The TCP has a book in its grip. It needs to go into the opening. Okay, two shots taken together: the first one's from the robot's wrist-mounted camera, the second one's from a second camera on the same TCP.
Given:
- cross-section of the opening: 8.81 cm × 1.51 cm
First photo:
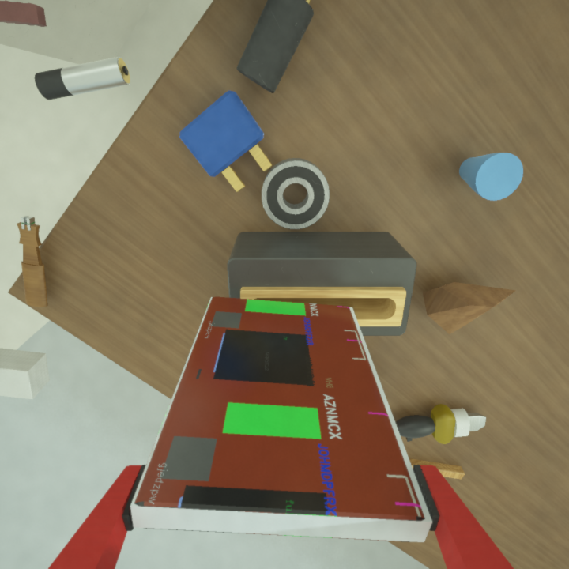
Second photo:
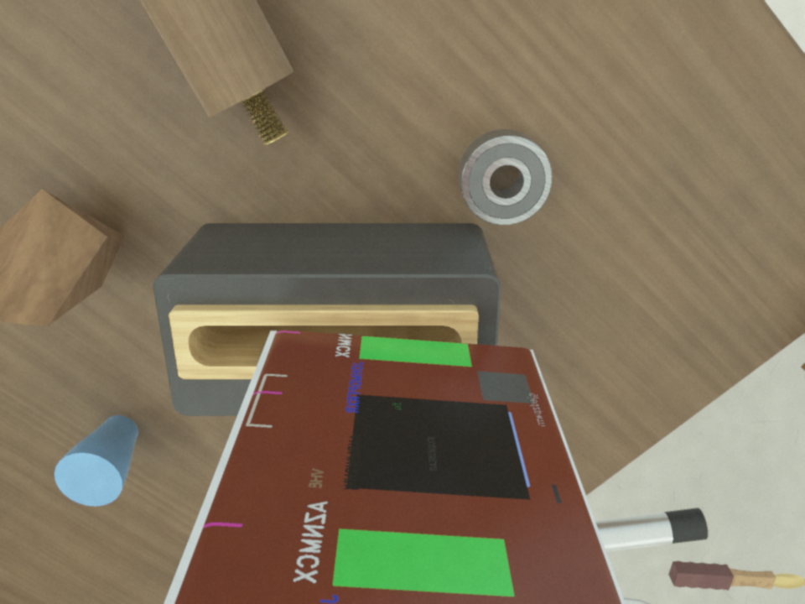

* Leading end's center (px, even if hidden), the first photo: (280, 309)
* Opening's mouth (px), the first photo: (322, 308)
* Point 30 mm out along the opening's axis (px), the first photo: (328, 336)
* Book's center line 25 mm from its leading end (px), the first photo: (280, 332)
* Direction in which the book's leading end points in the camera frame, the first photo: [0.00, -0.42, 0.91]
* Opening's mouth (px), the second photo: (325, 346)
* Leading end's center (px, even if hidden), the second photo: (402, 353)
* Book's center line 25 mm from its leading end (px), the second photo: (403, 395)
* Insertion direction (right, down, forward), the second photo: [0.00, -0.42, 0.91]
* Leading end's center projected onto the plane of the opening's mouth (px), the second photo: (402, 349)
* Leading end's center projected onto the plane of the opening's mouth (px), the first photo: (280, 307)
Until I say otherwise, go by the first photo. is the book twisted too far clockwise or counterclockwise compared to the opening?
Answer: clockwise
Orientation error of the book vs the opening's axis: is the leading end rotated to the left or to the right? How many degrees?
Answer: 0°
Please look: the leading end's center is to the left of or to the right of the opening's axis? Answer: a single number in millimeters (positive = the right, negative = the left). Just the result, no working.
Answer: -25
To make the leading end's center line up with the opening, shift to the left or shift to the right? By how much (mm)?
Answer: Right, 25 mm
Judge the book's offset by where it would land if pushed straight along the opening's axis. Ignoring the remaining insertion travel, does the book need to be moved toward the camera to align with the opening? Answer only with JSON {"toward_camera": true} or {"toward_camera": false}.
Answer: {"toward_camera": false}
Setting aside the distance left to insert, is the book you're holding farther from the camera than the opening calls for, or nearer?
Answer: Nearer
